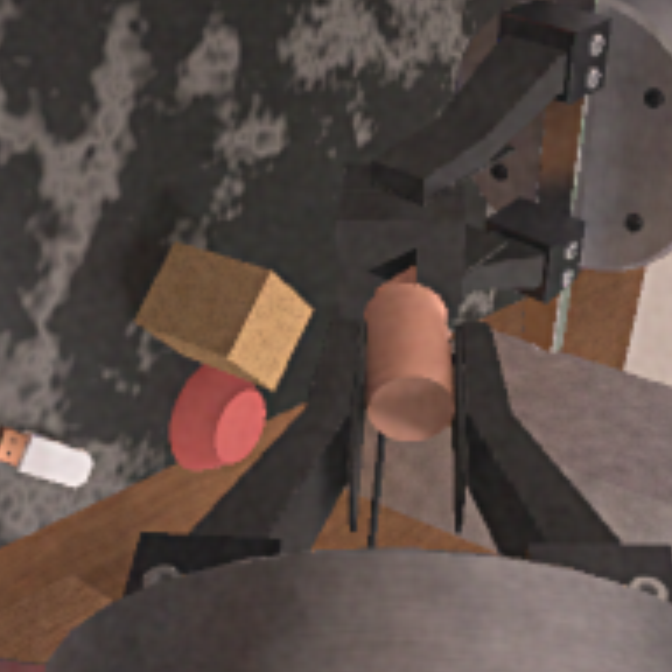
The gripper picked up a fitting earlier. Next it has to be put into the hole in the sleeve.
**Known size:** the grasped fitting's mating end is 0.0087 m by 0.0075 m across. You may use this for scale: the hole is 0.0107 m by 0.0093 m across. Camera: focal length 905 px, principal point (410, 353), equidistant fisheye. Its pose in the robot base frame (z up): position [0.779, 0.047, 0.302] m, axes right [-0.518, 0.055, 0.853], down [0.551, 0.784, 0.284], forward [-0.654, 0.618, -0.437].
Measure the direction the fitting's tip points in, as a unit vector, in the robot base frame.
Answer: [-0.83, 0.01, -0.55]

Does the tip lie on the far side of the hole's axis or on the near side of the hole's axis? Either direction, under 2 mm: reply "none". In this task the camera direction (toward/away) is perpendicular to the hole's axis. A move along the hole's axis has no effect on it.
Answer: Near side

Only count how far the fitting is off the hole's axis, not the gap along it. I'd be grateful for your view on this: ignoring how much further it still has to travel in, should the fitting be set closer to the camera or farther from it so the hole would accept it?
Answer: farther

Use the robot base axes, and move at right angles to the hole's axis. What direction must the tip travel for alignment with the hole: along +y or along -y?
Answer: +y

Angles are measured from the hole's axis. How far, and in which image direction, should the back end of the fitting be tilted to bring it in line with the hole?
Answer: 3° to the left

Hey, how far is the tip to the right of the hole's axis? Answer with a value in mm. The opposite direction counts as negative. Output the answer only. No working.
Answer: 0.7

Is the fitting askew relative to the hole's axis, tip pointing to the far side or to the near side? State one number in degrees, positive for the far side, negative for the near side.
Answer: 1

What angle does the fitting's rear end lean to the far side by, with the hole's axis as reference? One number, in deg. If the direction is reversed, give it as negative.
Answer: -1

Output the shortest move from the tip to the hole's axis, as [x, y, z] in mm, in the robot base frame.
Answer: [0.5, 3.9, -0.9]

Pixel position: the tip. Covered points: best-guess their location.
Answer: (403, 286)

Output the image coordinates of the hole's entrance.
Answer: (400, 271)

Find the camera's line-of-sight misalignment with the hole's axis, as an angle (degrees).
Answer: 33

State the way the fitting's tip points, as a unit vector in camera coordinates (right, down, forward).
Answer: [-0.04, -0.61, 0.79]

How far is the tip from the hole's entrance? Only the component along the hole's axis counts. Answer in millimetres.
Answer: 10.8 mm

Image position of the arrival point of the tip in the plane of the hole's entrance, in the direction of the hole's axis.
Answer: (404, 253)
